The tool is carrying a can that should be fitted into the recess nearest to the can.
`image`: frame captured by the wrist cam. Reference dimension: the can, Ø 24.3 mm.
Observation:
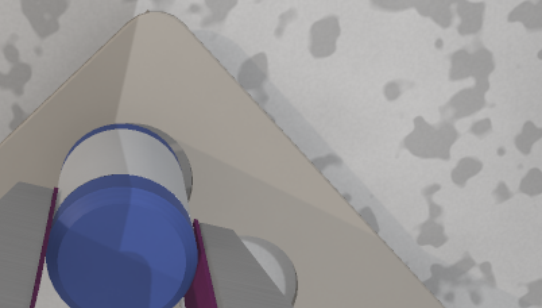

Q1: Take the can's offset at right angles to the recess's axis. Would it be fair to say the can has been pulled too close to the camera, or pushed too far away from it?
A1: pulled
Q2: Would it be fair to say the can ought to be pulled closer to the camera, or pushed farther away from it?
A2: pushed
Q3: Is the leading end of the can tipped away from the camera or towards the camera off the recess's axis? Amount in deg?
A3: Away, 2°
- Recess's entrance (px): [129, 184]
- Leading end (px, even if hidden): [121, 179]
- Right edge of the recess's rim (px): [192, 172]
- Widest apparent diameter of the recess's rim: 127 px
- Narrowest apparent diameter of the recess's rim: 118 px
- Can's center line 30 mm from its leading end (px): [121, 238]
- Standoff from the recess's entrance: 1 mm
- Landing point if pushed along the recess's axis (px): [121, 177]
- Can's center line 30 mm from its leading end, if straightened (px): [131, 241]
